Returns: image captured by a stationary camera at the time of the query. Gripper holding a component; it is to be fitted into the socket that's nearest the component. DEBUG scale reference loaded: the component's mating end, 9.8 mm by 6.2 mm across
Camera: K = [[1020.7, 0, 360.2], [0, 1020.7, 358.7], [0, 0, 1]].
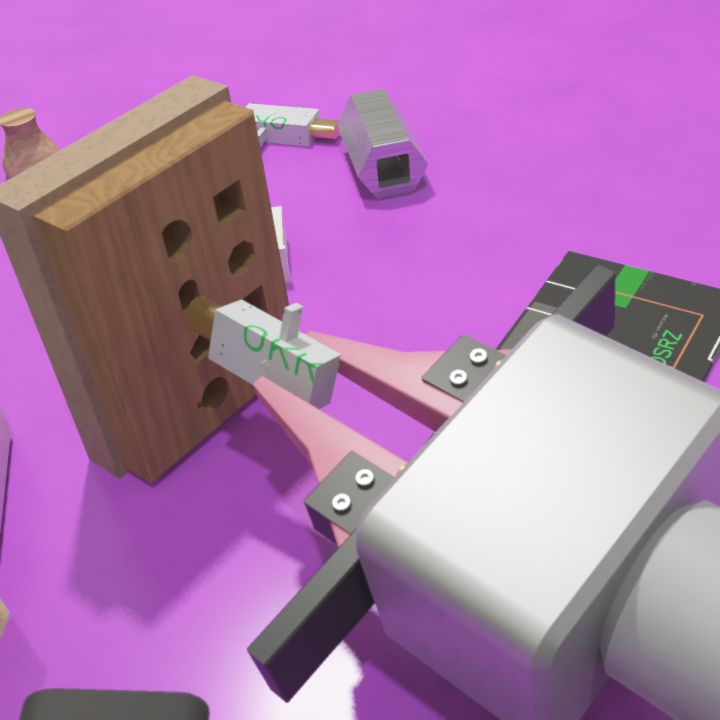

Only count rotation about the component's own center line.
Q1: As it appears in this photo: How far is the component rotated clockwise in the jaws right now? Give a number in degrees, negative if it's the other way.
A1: +28.8
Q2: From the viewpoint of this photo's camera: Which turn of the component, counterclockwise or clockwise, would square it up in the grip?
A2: Counterclockwise
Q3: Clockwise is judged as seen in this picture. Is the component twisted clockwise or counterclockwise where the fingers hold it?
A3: Clockwise
